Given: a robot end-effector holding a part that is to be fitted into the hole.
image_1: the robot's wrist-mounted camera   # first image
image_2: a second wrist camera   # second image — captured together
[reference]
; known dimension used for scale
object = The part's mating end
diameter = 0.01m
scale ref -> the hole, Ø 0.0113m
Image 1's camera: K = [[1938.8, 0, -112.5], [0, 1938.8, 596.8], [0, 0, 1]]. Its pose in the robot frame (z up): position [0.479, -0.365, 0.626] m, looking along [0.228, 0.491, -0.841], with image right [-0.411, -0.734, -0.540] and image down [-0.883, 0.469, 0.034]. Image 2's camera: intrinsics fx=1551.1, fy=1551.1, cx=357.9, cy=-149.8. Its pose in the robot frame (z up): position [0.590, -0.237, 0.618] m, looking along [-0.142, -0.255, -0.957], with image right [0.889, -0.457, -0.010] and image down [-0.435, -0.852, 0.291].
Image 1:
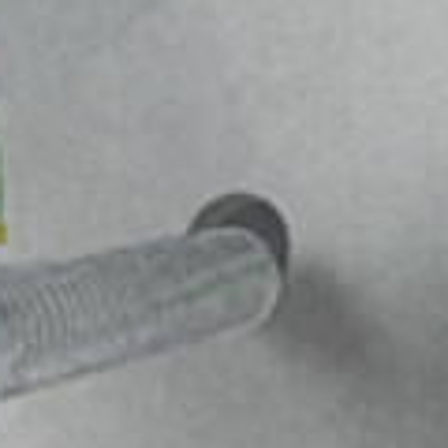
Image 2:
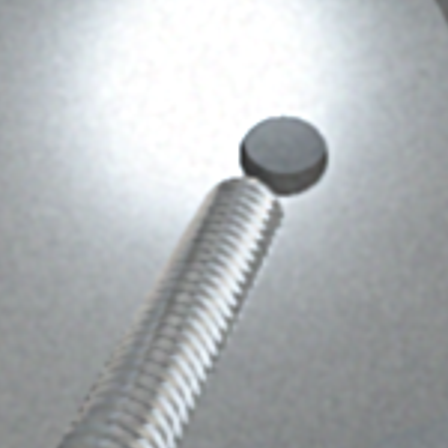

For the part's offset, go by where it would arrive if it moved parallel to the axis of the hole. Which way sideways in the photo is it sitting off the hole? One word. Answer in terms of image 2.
left

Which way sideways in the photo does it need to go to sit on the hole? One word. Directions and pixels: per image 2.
right

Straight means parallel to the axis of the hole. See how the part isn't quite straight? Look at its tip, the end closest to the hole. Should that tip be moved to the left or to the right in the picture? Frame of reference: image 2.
Left

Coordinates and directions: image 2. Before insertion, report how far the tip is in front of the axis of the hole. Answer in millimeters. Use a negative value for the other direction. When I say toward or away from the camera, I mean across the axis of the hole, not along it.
-3.4
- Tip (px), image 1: (230,280)
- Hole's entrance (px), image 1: (235,250)
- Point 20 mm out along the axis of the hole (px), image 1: (148,223)
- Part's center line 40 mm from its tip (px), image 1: (30,325)
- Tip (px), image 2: (244,211)
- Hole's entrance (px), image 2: (282,155)
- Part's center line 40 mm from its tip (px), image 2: (130,425)
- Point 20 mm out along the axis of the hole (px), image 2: (272,242)
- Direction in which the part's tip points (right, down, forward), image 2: [0.20, -0.28, 0.94]
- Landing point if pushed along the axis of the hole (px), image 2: (249,176)
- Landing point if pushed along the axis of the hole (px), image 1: (264,289)

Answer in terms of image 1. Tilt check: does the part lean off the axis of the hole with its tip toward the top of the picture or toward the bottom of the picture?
Up

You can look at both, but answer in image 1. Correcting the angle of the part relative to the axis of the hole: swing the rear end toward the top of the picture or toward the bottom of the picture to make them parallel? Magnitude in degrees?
Up, 10 deg
